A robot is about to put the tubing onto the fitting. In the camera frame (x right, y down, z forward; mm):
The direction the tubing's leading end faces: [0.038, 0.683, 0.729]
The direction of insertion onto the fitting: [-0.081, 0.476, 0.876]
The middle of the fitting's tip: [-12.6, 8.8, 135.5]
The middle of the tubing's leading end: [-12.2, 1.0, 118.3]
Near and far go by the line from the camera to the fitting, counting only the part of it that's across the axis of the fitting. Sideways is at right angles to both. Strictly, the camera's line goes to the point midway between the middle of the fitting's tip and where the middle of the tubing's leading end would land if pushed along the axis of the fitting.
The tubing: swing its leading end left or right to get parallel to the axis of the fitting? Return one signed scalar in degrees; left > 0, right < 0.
6
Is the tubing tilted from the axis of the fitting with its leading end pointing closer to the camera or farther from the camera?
Closer
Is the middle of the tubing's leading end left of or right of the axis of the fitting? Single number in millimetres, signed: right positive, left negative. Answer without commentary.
-1.2
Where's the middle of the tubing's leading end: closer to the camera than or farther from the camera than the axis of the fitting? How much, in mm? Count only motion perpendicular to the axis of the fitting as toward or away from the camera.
1.3 mm closer
